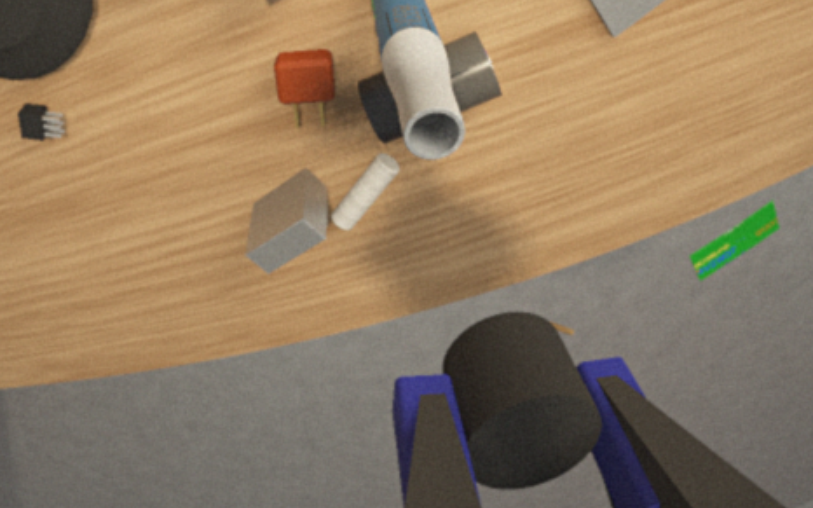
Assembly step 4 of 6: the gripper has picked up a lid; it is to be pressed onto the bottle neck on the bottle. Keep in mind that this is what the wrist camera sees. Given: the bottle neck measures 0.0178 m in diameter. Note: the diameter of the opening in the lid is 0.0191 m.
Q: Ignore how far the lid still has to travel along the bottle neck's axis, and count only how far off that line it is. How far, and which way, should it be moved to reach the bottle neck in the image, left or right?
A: 2.3 mm left
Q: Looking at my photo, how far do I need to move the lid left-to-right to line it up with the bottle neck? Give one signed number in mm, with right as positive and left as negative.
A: -2.3 mm
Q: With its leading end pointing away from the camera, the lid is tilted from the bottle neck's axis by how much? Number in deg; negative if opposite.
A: 12
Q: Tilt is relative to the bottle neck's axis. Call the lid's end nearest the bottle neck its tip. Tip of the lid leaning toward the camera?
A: No
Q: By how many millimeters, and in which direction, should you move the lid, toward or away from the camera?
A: 4.5 mm toward the camera
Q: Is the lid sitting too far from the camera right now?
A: Yes
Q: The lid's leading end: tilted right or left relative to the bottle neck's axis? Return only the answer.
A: left
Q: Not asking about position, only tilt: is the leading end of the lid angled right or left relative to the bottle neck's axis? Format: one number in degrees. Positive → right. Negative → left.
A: -4
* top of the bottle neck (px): [434, 134]
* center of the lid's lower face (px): [502, 359]
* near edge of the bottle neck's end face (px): [427, 109]
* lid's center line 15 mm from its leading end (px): [521, 412]
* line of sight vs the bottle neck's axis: 34°
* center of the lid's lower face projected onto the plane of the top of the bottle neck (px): [445, 145]
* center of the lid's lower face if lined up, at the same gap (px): [487, 350]
